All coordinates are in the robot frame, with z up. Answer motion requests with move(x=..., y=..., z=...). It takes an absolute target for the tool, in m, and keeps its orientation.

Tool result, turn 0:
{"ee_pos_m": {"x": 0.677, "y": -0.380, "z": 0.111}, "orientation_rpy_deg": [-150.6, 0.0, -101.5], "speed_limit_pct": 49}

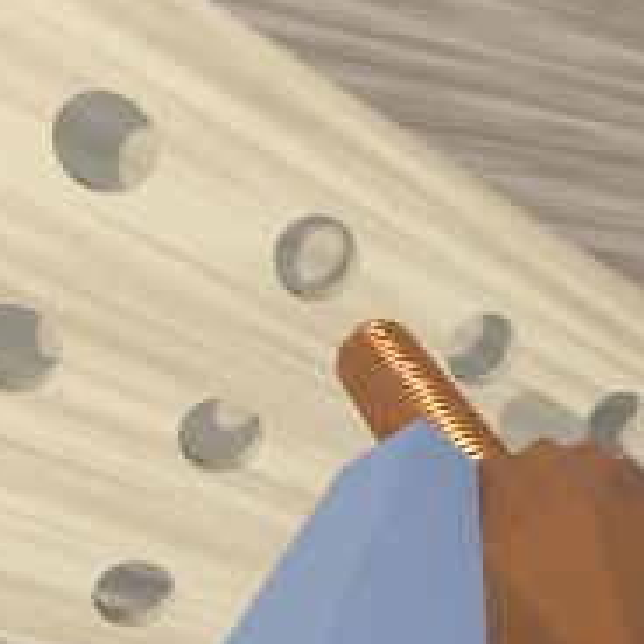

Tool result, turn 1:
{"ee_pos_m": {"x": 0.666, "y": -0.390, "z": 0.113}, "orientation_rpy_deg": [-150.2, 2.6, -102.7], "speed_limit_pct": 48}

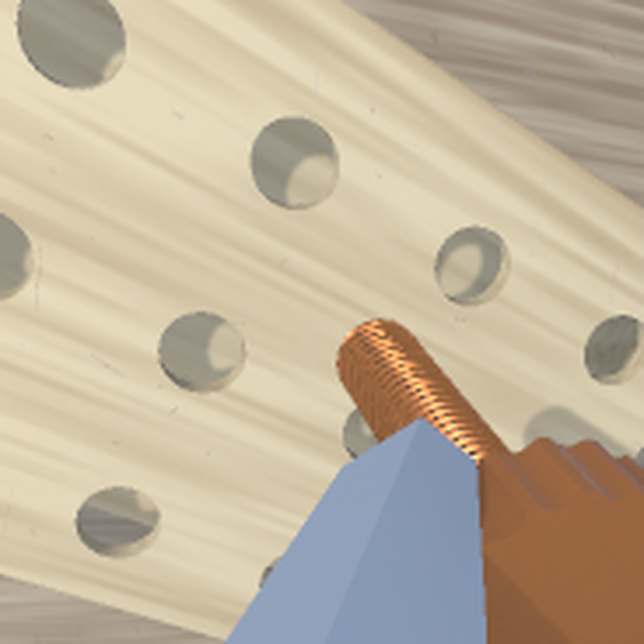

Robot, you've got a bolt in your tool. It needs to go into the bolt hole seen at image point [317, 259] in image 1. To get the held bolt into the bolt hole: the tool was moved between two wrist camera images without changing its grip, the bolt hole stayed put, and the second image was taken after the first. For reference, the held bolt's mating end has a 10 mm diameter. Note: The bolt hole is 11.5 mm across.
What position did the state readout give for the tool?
{"x": 0.666, "y": -0.390, "z": 0.113}
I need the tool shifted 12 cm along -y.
move(x=0.666, y=-0.510, z=0.113)
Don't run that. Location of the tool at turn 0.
{"x": 0.677, "y": -0.380, "z": 0.111}
